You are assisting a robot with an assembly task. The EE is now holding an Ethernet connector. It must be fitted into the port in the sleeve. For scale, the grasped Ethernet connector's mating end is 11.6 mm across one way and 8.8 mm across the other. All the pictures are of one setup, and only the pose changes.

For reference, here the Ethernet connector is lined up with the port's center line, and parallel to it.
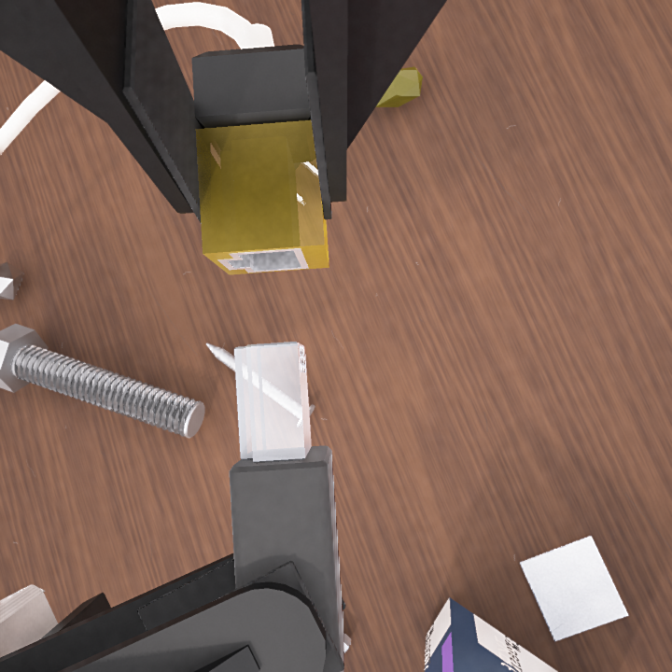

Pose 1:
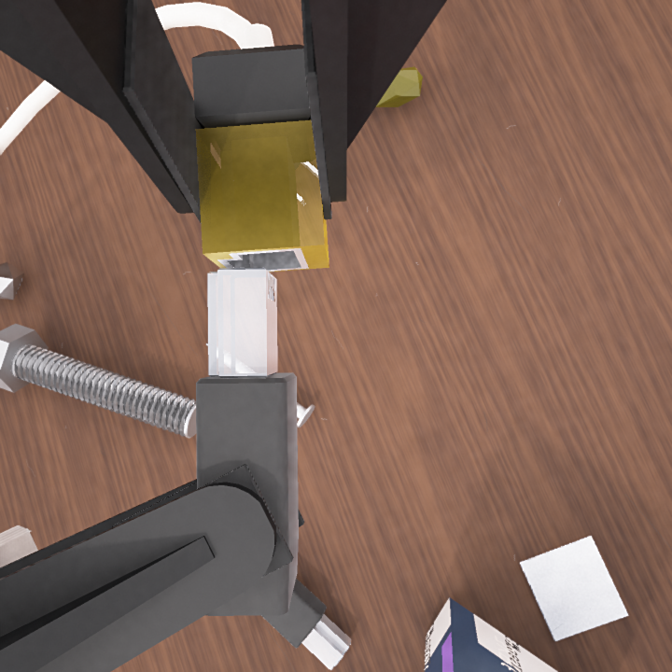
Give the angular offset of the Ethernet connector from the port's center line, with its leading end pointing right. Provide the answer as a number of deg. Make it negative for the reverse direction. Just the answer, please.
2.9
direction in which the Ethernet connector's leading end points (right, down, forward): [-0.01, -1.00, 0.02]

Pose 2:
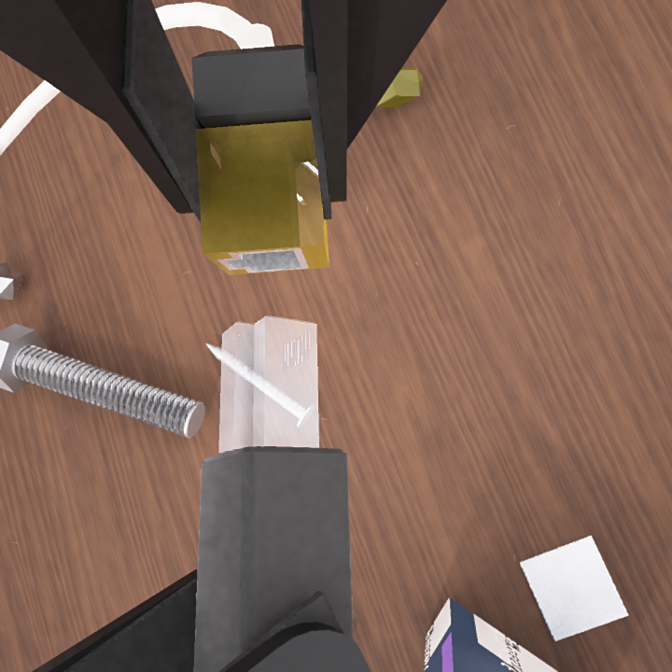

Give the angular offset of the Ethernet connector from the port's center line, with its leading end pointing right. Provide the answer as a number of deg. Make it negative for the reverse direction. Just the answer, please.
3.5
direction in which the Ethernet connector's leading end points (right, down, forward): [-0.03, -0.96, 0.29]

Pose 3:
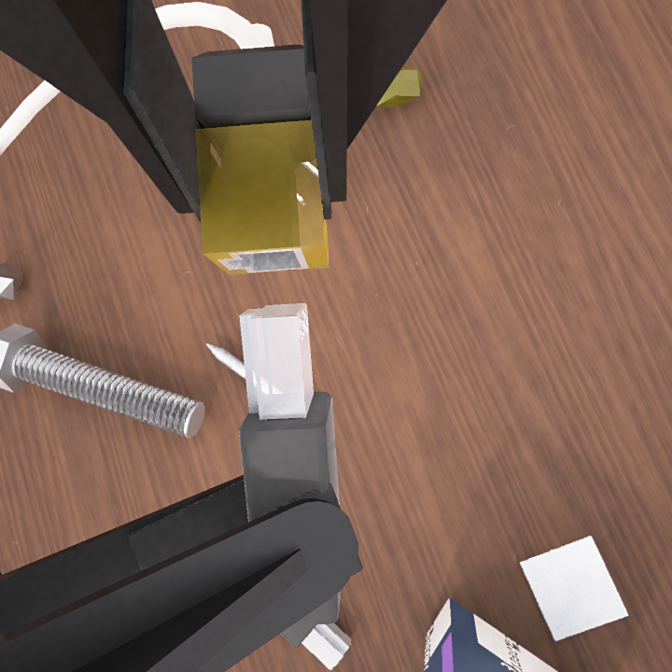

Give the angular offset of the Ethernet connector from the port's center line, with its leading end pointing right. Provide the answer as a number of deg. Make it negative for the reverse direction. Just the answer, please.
-1.3
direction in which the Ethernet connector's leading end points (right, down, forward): [-0.07, -0.98, -0.19]

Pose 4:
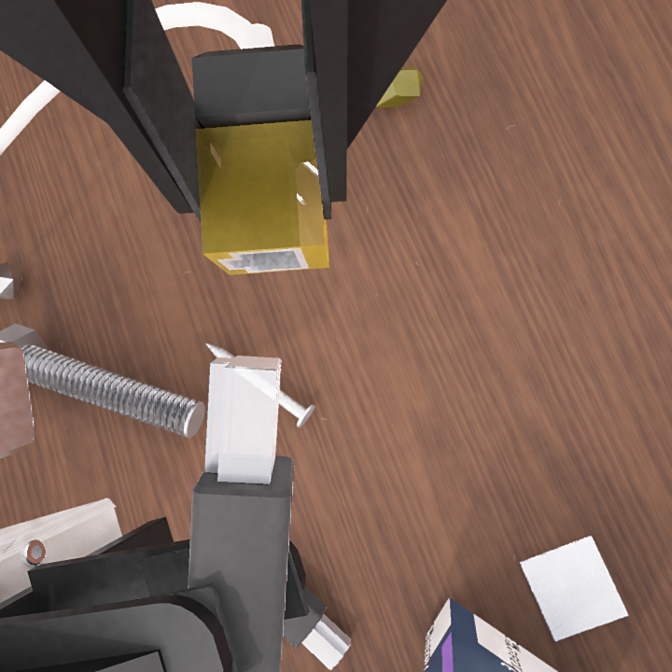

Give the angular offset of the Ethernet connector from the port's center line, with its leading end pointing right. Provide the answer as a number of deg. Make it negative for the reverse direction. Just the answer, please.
6.9
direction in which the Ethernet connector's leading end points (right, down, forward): [0.07, -0.99, -0.08]

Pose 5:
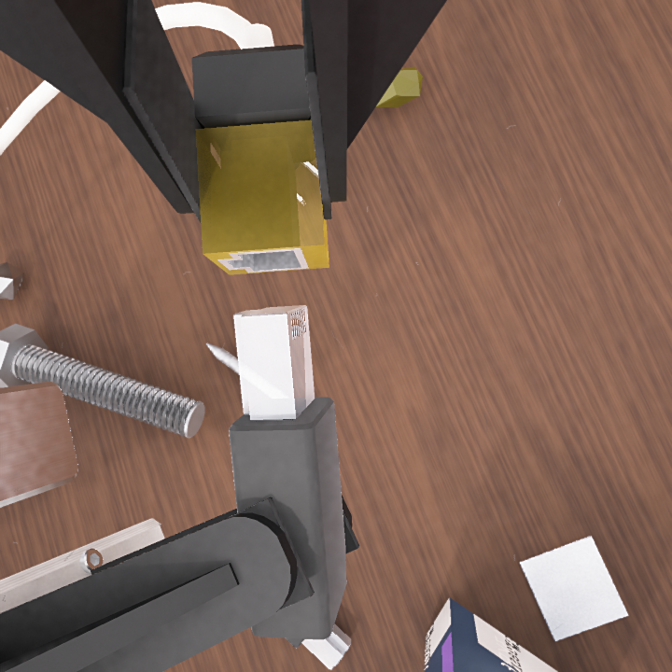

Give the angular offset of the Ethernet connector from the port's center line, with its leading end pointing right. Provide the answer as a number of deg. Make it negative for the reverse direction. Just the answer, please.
-1.5
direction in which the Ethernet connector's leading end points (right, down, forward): [-0.08, -0.99, -0.13]

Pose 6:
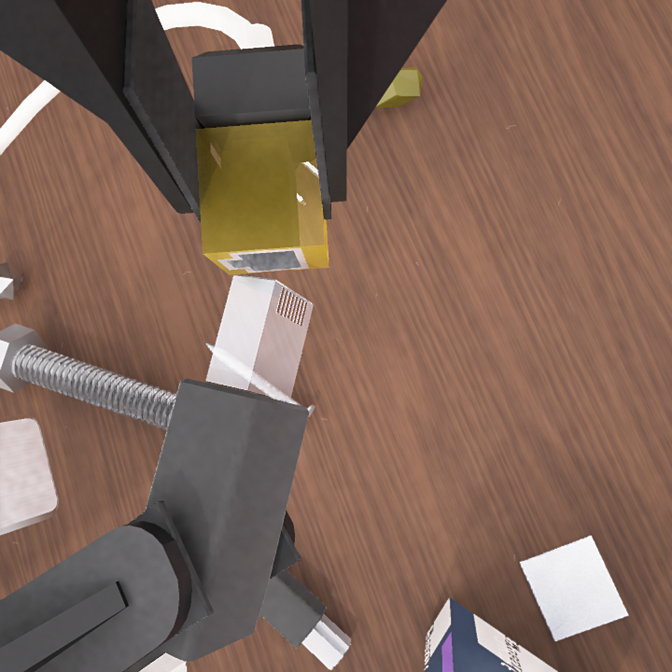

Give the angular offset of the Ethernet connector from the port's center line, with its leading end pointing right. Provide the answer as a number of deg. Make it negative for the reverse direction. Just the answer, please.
17.5
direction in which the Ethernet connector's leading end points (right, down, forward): [0.23, -0.96, 0.14]

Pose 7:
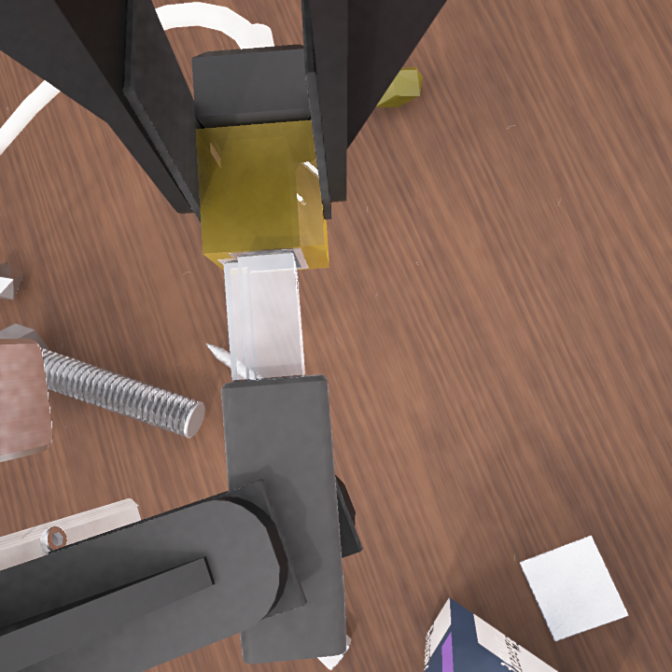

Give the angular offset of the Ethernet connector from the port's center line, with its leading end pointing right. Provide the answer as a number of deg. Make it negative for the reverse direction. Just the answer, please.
-0.7
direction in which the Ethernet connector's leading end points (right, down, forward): [-0.08, -1.00, 0.06]
